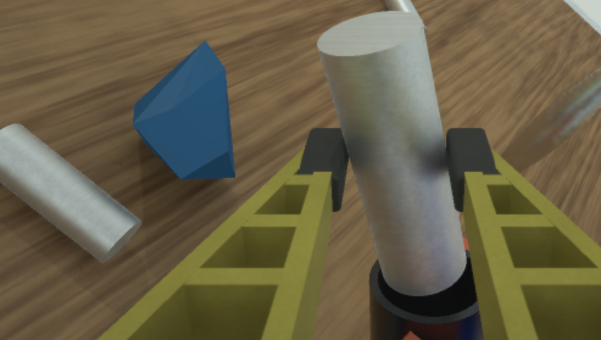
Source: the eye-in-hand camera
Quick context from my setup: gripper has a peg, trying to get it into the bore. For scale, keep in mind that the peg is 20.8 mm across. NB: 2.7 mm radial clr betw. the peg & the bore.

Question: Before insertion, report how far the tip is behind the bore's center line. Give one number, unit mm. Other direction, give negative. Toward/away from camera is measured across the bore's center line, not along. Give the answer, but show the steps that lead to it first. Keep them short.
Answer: Tip at x=423, y=262, bore at x=430, y=278
Gap along the axis ≈ 4.4 mm
Pushed straight in, it lands at x=423, y=277
Its miss has a component of 0.6 px away from the viewer
Scale that way ≈ 2.69 px/mm
Offset = 0.6 / 2.69 = 0.2 mm
Answer: 0.2
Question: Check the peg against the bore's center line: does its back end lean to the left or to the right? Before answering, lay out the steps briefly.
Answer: Tip at x=423, y=262
50 mm back along its center line: x=381, y=83
If it were straight, that would be at x=428, y=69
The difference has a component of 45.3 px to the left
At about 4.84 px/mm, that's 45.3 / 4.84 = 9.4 mm
Its back end leans asin(9.4 / 50) = 11° that way, so its tip points to the right
Answer: left
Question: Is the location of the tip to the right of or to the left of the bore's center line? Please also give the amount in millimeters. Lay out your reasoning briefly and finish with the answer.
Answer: Tip at x=423, y=262, bore at x=430, y=278
Gap along the axis ≈ 4.4 mm
Pushed straight in, it lands at x=423, y=277
Its miss has a component of 7.3 px to the left
Scale that way ≈ 4.06 px/mm
Offset = 7.3 / 4.06 = 1.8 mm
Answer: left, 1.8 mm
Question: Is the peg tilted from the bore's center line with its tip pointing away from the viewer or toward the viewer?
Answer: away
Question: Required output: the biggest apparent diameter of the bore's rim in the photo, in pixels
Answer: 107 px
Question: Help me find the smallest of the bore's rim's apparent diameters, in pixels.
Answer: 71 px
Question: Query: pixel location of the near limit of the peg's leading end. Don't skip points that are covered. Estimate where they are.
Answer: x=423, y=295
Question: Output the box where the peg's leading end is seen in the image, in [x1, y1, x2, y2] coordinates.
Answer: [382, 233, 466, 295]
